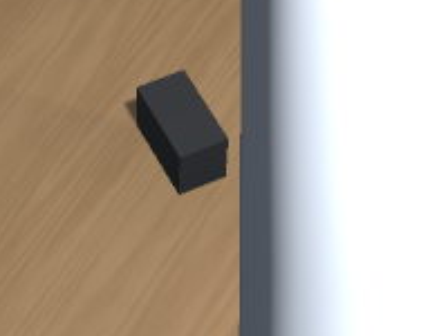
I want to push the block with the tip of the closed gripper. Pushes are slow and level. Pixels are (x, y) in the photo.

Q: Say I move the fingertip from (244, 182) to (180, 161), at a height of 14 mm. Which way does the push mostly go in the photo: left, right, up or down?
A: left

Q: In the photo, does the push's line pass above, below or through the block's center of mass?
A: Below it

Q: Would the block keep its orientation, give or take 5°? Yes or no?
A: No
